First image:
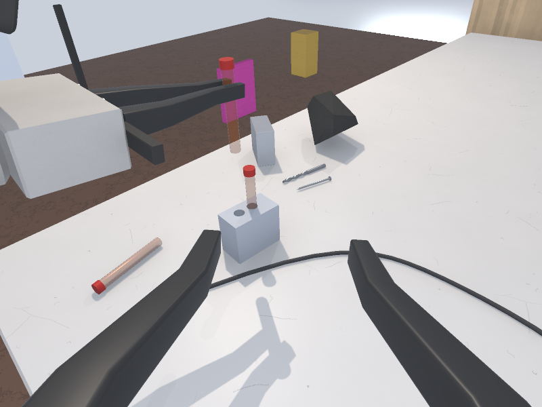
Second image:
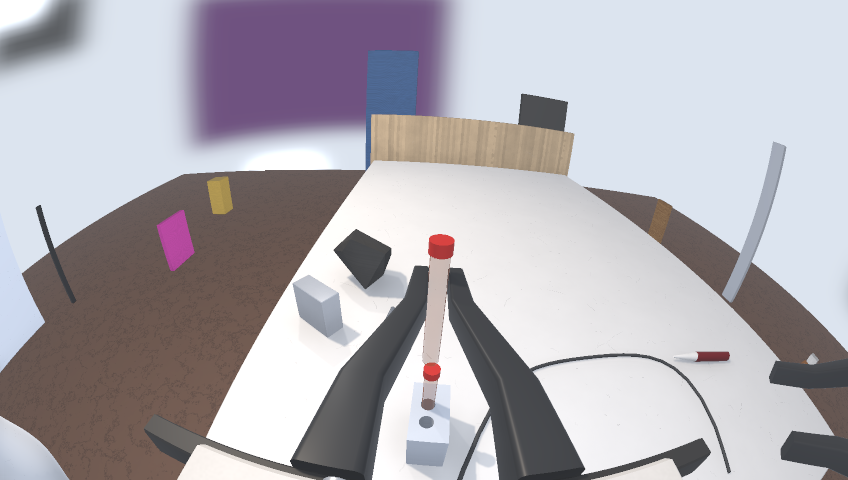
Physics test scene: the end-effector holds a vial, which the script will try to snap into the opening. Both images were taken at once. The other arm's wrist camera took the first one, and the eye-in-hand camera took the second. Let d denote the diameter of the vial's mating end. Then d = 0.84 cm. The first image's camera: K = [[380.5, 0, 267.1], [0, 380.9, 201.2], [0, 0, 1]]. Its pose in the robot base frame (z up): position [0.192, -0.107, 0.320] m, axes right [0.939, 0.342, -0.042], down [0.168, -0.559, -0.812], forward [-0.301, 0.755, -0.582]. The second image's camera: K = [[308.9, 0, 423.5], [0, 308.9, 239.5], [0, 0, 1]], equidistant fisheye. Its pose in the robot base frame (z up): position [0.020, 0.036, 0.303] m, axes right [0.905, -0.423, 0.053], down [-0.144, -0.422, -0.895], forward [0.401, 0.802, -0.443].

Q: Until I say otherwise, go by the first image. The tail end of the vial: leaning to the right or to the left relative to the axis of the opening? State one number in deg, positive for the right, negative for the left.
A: 0
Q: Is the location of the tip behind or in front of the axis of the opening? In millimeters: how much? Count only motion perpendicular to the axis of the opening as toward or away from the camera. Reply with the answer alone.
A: behind, 3.5 mm
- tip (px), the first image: [235, 151]
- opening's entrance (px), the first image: [239, 212]
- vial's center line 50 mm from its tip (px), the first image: [229, 87]
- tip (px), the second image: [430, 360]
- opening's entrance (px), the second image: [426, 422]
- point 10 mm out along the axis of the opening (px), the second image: [427, 414]
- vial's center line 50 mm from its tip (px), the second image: [438, 280]
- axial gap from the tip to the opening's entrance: 57.0 mm
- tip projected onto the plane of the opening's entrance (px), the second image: [424, 416]
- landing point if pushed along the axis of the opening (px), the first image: [241, 210]
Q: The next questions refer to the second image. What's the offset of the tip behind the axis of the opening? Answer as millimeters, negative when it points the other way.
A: +3.8
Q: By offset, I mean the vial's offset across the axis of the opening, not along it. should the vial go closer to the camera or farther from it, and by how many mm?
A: closer to the camera, 3.8 mm
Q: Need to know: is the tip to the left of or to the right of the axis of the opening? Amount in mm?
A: left, 1.8 mm
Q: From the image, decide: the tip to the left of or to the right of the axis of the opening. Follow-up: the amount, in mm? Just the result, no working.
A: left, 1.8 mm
